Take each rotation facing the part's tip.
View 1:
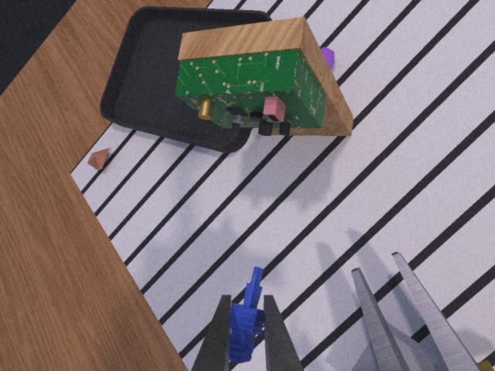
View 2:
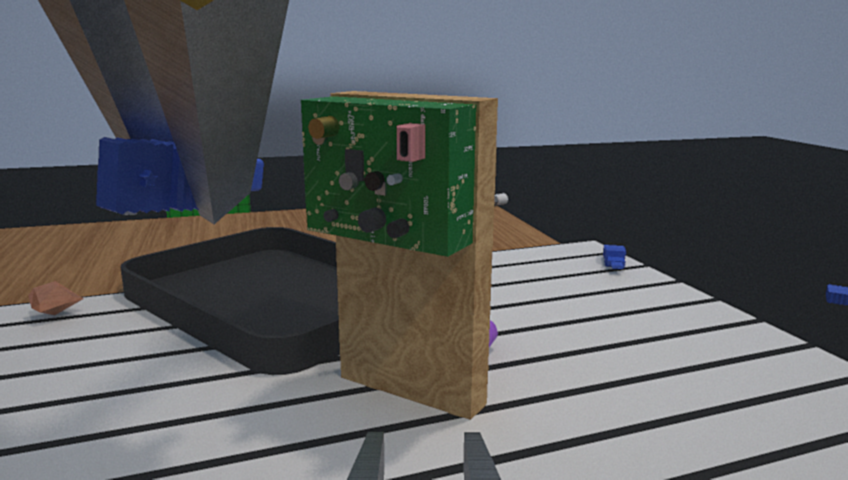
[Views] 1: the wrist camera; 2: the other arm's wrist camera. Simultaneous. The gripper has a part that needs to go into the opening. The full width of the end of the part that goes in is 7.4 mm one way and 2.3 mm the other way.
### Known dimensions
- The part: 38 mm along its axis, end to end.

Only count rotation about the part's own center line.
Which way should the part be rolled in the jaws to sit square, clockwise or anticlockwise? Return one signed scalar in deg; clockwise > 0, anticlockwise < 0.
-21

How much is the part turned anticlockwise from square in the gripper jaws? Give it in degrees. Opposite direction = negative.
-21
